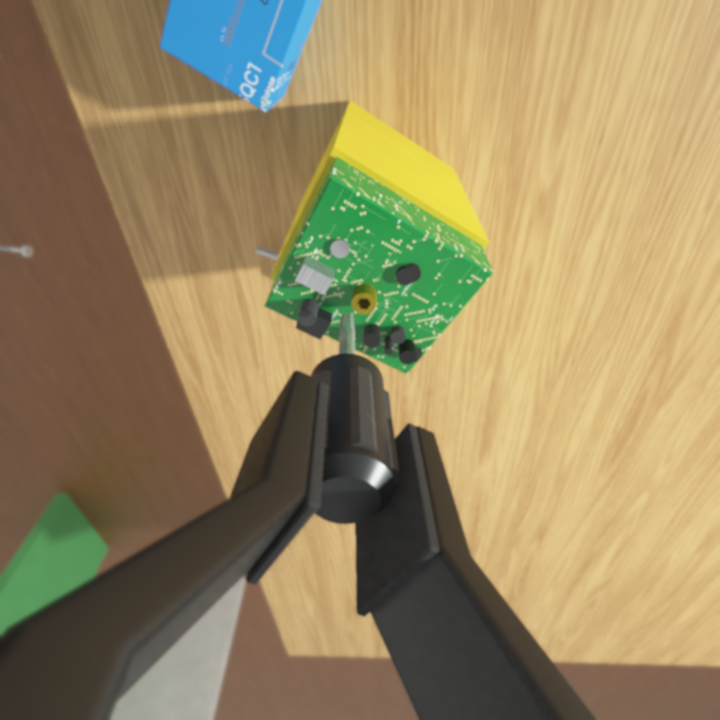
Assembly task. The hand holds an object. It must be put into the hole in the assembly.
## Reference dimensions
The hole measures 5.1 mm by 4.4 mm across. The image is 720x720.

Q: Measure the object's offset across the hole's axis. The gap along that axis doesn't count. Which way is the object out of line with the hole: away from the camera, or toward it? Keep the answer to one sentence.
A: It is out of line away from the camera.

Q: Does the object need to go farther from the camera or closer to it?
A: Closer to the camera, by 0.8 mm.

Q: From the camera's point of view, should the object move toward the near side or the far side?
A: Toward the near side.

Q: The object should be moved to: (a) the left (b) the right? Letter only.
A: b

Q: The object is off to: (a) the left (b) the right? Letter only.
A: a

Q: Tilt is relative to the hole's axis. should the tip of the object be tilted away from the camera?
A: no

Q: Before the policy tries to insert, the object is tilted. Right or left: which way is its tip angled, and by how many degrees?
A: Left, 3 degrees

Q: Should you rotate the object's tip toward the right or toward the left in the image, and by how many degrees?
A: Toward the right, 3°

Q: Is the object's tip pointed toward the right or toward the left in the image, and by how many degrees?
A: Toward the left, 3°
